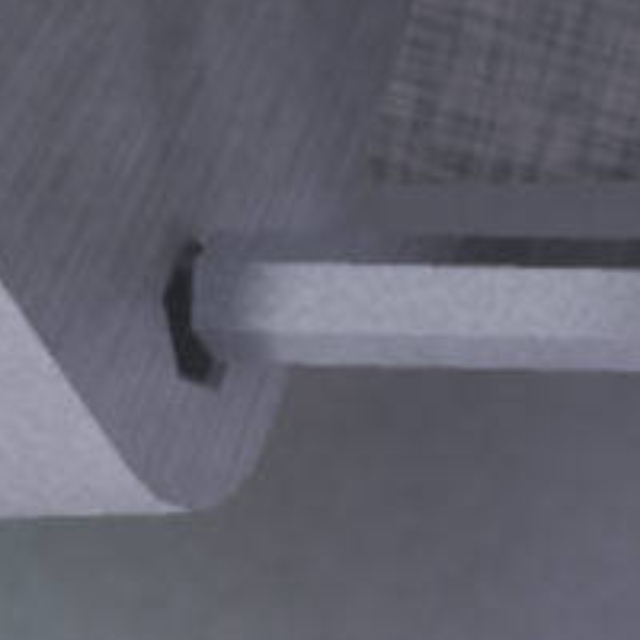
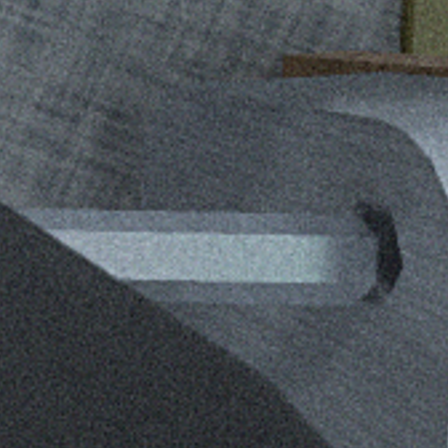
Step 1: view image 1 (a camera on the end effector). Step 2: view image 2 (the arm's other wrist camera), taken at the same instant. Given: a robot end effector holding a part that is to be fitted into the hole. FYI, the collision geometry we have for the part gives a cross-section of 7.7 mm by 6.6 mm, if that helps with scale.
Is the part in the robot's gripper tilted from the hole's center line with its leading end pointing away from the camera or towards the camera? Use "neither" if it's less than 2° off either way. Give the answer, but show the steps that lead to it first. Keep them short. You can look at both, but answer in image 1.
If it were straight, the part would be seen about 64° from end-on
It's seen about 67° from end-on
Its back end leans 67 - 64 = 3° away from the camera, so its leading end points towards the camera
Answer: towards
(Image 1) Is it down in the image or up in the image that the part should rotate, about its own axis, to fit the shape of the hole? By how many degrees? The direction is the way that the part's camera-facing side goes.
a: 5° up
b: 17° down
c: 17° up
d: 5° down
b
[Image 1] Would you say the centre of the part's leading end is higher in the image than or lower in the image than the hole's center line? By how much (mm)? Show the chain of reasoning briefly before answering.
Leading end at (209, 296), hole at (203, 316)
Gap along the axis ≈ 0.4 mm
Pushed straight in, it lands at (202, 296)
Its miss has a component of 19.5 px up in the image
Scale that way ≈ 17.13 px/mm
Offset = 19.5 / 17.13 = 1.1 mm
Answer: higher, 1.1 mm
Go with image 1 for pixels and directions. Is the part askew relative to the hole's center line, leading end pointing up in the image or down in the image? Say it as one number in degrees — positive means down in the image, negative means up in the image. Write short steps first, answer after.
Leading end at (209, 296)
20 mm back along its center line: (550, 303)
If it were straight, that would be at (545, 284)
The difference has a component of 19.3 px down in the image
At about 17.34 px/mm, that's 19.3 / 17.34 = 1.1 mm
Its back end leans asin(1.1 / 20) = 3° that way, so its leading end points up in the image
Answer: -3
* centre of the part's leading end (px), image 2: (358, 260)
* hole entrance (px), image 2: (370, 253)
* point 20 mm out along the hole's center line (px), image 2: (126, 267)
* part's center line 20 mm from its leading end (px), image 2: (119, 255)
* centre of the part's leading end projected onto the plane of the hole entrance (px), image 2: (363, 260)
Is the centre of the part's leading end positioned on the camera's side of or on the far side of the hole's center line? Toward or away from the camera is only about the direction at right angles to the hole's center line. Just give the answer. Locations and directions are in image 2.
far side
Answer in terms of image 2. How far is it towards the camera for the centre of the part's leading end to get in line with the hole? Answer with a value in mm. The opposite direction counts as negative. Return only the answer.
1.0
